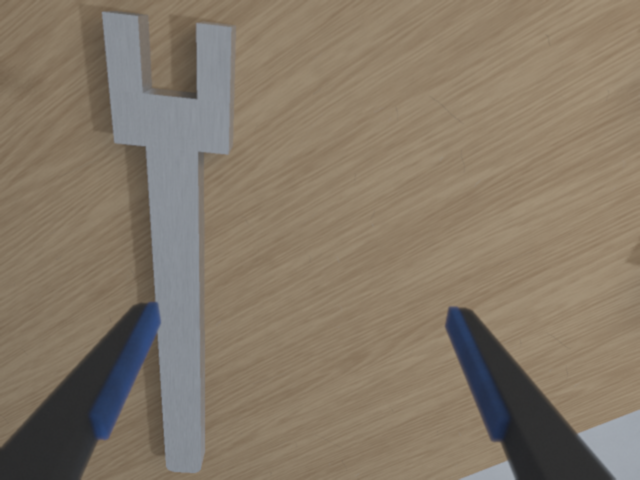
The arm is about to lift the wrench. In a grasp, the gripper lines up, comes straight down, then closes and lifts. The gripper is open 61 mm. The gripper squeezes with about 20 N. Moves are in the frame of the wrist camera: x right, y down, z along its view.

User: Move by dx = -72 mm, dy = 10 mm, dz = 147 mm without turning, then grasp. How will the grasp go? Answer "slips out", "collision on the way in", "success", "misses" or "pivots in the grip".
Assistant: misses

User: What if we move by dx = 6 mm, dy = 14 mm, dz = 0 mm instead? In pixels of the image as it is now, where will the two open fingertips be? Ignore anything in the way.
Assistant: (187, 377) and (472, 380)
